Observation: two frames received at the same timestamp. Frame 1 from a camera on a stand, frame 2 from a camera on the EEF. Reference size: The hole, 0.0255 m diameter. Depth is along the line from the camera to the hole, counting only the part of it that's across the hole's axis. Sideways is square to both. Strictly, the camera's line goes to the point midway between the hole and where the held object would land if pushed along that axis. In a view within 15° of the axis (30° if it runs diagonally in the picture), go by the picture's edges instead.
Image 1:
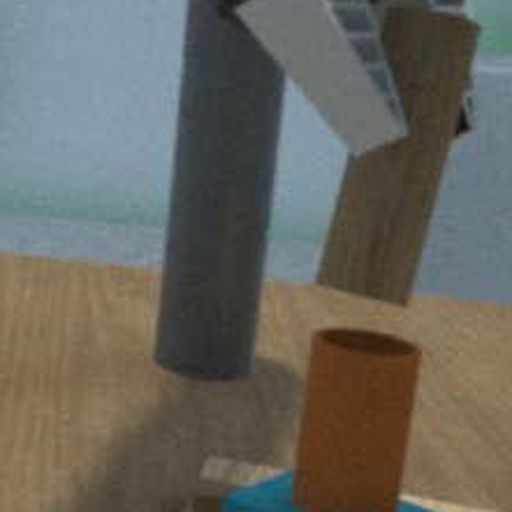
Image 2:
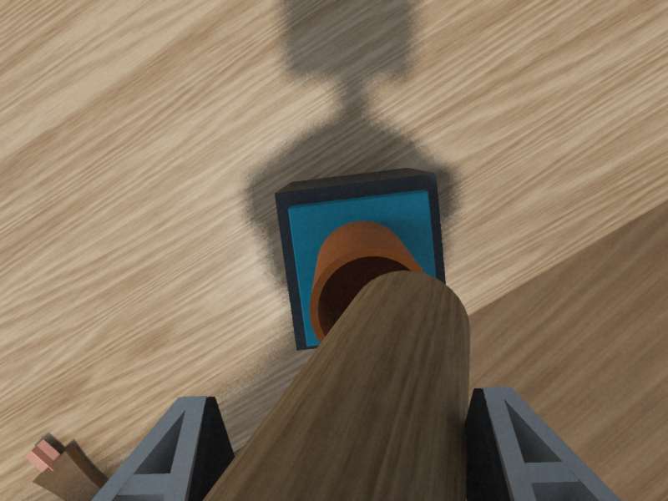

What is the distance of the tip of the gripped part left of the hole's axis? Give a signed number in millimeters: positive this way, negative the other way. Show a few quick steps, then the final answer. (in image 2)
Tip at [407, 330], hole at [372, 310]
Gap along the axis ≈ 14.2 mm
Pushed straight in, it lands at [399, 310]
Its miss has a component of 25.1 px right
Scale that way ≈ 4.34 px/mm
Offset = 25.1 / 4.34 = 5.8 mm
Answer: -5.8
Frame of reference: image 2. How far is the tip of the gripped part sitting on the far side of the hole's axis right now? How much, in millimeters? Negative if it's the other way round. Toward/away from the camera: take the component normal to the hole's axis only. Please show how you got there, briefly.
Image 2: tip at [407, 330], hole at [372, 310]
Image 1: tip at [360, 296], hole at [366, 342]
Let g be the gap along the axis, d the offset away from image 2's camera, and s the offset to the right in image 2
s ≈ 5.8 mm
In image 2 it looks 5.5 mm out along the axis: 0.29 g + 0.95 d - 0.08 s = 5.5
In image 1 it looks 12.4 mm out along the axis: 0.97 g + 0.06 d - 0.24 s = 12.4
Solving: g = 14.1 mm, d = 2.0 mm
Answer: 2.0
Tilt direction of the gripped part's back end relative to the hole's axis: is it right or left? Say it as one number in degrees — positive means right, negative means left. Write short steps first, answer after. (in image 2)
Tip at [407, 330]
50 mm back along its center line: [356, 475]
If it were straight, that would be at [464, 472]
The difference has a component of 104.6 px left
At about 8.64 px/mm, that's 104.6 / 8.64 = 12.1 mm
Its back end leans asin(12.1 / 50) = 14° that way, so its tip points right
Answer: -14
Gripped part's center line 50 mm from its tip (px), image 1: [406, 122]
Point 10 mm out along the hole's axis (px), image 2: [376, 323]
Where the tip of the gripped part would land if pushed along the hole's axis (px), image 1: [353, 345]
